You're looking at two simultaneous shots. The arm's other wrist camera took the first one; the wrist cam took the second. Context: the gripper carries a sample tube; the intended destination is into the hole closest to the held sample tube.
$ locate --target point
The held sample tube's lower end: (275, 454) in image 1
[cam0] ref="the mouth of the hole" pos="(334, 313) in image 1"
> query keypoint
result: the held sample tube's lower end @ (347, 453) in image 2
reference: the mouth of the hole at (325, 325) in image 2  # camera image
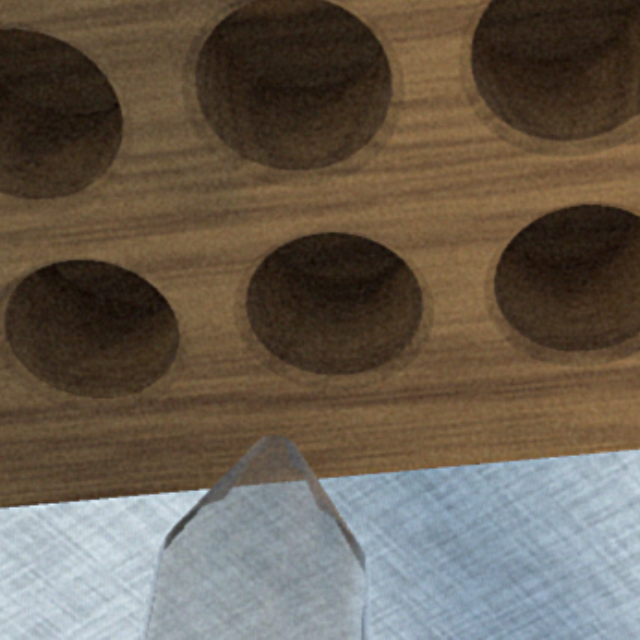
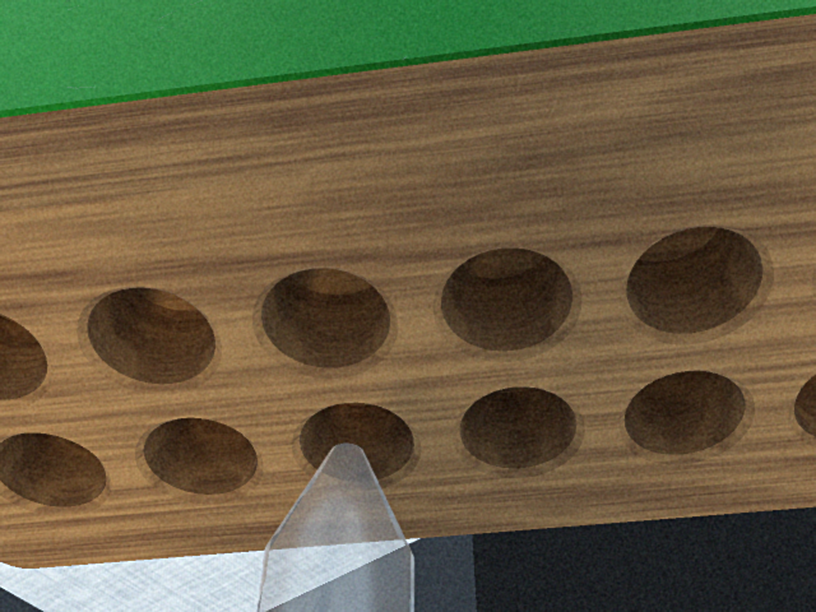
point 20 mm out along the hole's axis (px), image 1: (327, 437)
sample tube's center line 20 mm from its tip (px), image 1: (258, 613)
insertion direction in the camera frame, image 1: [0.01, -0.53, 0.85]
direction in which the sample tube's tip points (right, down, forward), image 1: [0.01, -0.47, 0.88]
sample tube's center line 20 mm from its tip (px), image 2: (336, 591)
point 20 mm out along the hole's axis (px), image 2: (313, 419)
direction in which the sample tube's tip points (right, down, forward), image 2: [0.01, -0.68, 0.74]
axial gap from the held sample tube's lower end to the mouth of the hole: 24.5 mm
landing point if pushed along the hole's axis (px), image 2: (356, 334)
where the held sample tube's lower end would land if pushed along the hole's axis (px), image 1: (290, 299)
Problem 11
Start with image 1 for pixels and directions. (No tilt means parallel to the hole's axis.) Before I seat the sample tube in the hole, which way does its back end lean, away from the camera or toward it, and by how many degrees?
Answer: Toward the camera, by 4 degrees.
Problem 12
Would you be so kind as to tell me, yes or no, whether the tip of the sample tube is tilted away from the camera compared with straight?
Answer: Yes
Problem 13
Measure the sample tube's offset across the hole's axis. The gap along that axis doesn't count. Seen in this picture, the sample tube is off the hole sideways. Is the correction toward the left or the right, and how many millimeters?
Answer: Toward the right, 4.9 mm
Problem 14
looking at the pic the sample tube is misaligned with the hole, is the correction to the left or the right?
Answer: to the right
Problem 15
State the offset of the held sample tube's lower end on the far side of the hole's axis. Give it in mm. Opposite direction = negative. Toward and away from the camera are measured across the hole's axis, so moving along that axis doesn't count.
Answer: -1.4
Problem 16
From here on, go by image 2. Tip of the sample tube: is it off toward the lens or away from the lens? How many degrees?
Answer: Toward the lens, 4°
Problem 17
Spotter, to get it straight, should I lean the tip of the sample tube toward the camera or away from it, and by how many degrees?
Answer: Away from the camera, 4°
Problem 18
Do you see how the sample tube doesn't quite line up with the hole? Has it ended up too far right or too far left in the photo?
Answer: It's ended up too far right.
